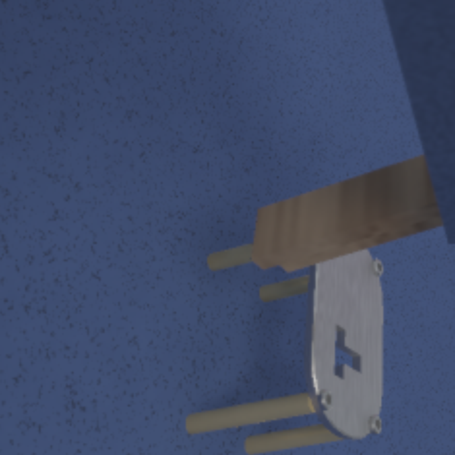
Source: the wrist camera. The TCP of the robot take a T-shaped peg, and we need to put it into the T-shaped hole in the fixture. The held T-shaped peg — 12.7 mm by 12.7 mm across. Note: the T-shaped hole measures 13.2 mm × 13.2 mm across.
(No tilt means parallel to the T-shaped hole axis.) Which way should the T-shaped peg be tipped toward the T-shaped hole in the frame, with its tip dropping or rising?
rising

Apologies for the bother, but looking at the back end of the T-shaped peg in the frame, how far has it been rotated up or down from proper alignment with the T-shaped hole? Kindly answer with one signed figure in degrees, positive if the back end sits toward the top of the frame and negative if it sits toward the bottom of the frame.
+3°

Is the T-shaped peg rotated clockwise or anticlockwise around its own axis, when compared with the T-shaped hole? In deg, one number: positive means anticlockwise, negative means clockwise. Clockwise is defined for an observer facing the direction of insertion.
-6

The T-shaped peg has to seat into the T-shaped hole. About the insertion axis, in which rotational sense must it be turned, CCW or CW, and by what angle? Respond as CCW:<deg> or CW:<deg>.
CCW:6

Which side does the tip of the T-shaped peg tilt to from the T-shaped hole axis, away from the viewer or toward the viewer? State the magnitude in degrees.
1° toward

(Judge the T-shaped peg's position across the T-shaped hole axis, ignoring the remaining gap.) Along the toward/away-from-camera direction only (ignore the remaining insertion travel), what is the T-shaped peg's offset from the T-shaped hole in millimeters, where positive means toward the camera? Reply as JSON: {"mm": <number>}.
{"mm": 41}
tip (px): (270, 249)
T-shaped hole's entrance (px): (348, 356)
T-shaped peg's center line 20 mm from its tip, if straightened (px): (354, 228)
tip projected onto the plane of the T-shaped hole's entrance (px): (234, 258)
